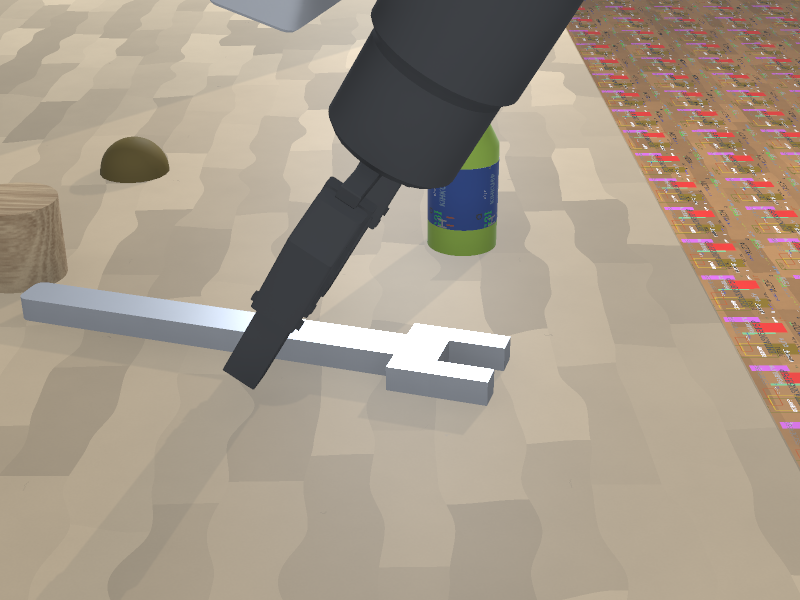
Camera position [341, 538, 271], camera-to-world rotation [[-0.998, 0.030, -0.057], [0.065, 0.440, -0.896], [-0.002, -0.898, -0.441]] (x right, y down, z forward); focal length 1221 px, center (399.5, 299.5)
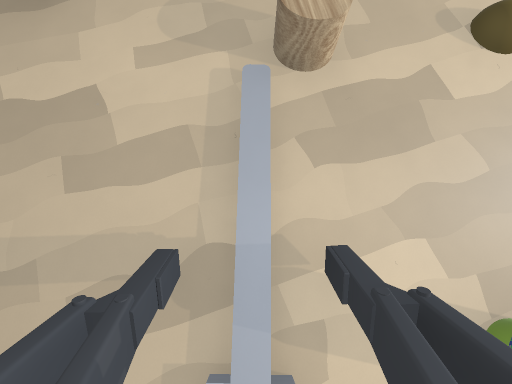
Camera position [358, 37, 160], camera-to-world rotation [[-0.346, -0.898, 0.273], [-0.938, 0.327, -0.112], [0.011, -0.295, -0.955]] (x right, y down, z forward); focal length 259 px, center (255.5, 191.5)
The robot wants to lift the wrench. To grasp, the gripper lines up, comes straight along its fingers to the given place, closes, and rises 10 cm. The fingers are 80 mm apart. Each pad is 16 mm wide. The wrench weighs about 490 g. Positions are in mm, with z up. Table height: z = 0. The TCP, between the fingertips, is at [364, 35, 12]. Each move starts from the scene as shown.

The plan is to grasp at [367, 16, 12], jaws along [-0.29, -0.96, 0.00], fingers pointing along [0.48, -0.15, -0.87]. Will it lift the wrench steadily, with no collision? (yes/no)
yes

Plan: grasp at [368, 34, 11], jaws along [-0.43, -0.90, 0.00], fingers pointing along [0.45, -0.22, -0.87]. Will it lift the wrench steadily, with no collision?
Yes

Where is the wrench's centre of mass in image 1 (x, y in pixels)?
[273, 336]
